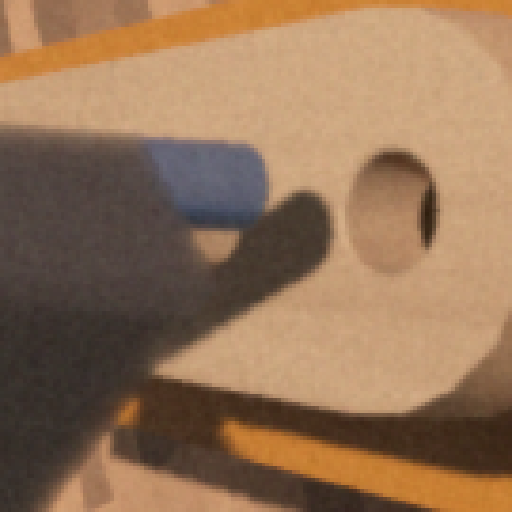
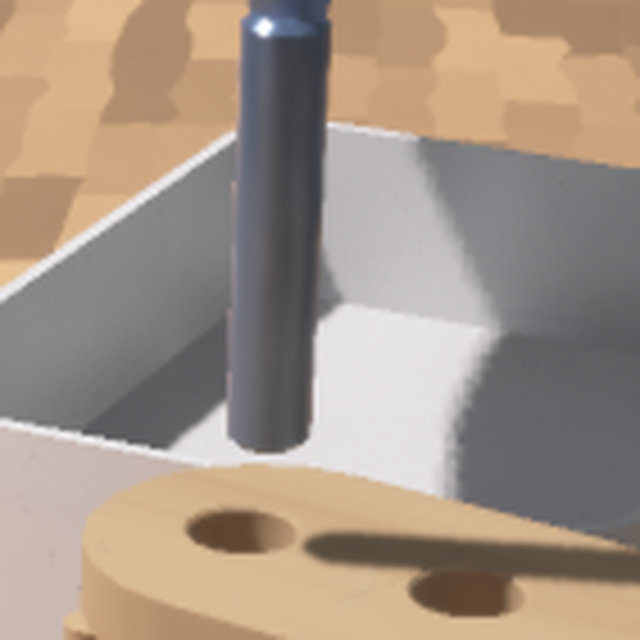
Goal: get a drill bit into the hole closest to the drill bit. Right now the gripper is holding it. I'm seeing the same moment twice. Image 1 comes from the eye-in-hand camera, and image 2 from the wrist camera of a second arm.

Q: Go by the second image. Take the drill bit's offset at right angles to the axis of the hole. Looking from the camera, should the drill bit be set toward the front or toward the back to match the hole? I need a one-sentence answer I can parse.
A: It should be set toward the back.
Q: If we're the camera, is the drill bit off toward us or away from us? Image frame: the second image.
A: toward us
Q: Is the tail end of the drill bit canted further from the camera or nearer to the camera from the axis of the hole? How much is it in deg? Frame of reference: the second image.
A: 0 deg
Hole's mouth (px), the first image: (386, 212)
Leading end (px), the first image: (246, 188)
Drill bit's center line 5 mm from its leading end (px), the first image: (190, 184)
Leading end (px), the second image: (268, 440)
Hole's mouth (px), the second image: (243, 529)
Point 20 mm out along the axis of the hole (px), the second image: (251, 328)
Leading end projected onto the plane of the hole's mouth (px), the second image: (263, 542)
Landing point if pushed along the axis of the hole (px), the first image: (359, 195)
